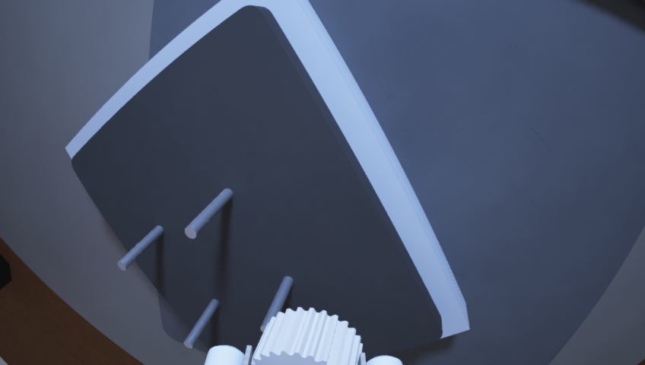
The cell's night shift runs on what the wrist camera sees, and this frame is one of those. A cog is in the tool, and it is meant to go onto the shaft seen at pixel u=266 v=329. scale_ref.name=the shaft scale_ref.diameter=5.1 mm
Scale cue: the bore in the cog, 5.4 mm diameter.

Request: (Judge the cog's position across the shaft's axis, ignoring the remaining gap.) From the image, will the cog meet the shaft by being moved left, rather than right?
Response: Yes
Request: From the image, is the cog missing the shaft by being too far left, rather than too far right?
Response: No
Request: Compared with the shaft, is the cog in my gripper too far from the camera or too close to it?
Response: It's too close to the camera.
